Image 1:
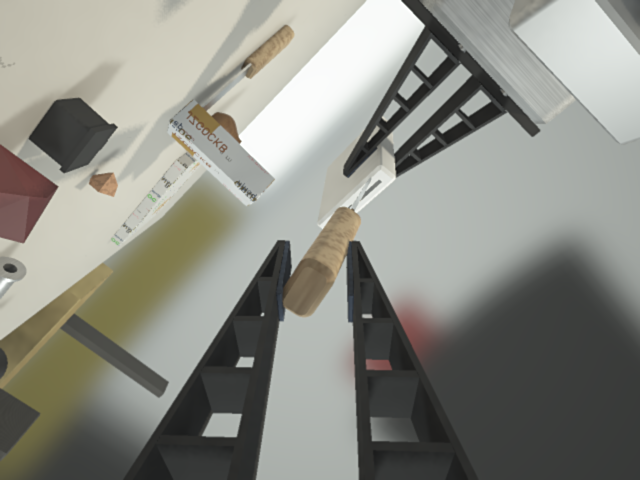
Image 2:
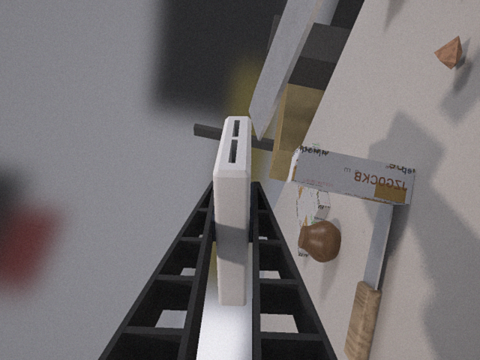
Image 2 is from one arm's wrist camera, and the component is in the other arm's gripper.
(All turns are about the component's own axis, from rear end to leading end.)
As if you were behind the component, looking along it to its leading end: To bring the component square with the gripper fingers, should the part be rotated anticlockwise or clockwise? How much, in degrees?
anticlockwise, 30 degrees
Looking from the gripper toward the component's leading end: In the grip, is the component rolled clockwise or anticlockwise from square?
clockwise
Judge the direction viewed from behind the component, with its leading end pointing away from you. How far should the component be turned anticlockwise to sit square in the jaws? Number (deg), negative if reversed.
30
